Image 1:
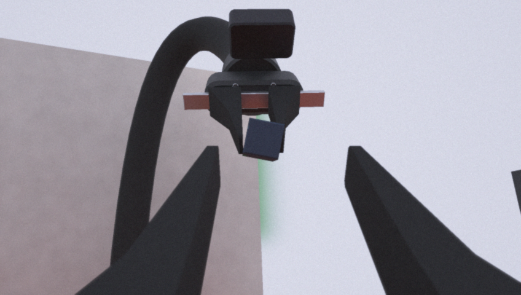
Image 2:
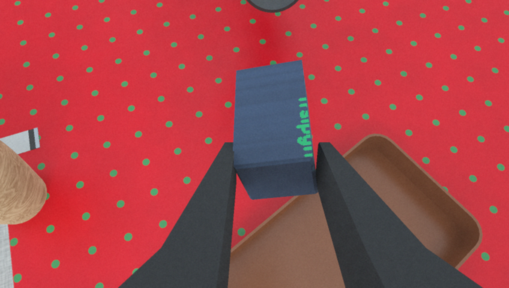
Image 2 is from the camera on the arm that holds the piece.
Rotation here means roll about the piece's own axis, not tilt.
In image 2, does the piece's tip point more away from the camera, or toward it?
away
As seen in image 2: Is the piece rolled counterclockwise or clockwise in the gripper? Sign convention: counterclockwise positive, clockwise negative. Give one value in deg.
12
